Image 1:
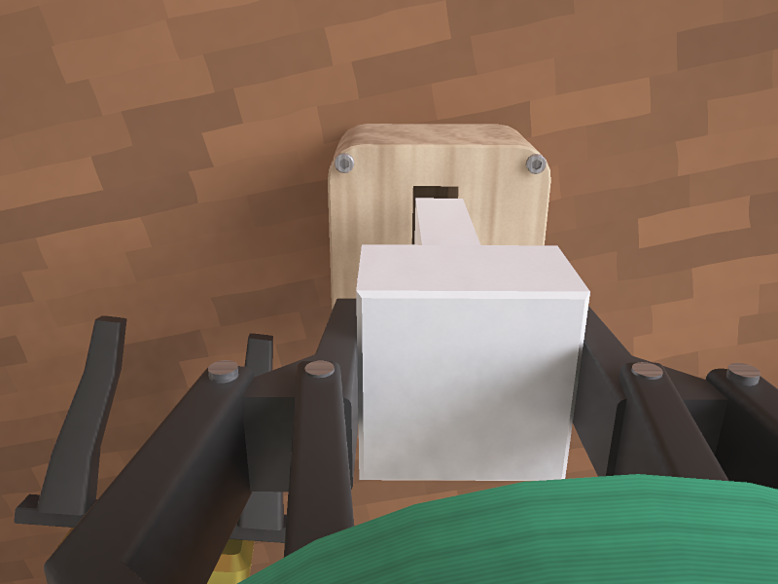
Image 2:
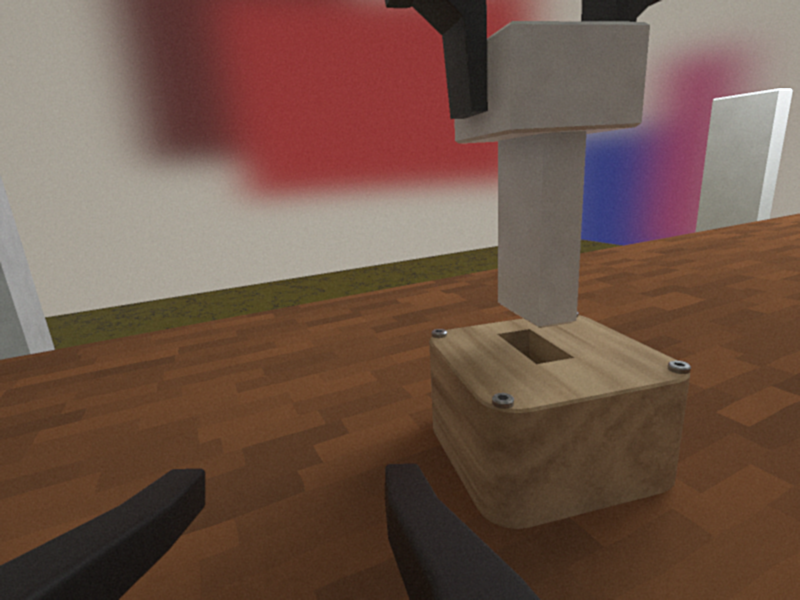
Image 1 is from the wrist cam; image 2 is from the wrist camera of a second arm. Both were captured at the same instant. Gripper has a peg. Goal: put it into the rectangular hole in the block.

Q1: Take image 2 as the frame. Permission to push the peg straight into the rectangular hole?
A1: Yes. It's lined up and straight, so guide it straight in.
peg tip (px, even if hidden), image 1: (437, 244)
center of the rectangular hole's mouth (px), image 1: (434, 231)
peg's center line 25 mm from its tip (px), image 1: (443, 273)
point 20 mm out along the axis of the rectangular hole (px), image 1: (438, 252)
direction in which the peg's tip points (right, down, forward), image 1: [0.00, -0.39, 0.92]
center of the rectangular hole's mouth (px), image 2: (532, 345)
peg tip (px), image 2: (534, 313)
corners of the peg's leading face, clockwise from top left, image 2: (502, 305), (529, 301), (570, 323), (539, 328)
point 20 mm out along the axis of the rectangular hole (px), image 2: (534, 292)
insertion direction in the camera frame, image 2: [0.06, 0.96, 0.29]
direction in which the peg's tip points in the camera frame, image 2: [0.06, 0.96, 0.28]
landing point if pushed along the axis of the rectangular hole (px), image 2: (533, 345)
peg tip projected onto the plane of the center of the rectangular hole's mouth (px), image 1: (434, 231)
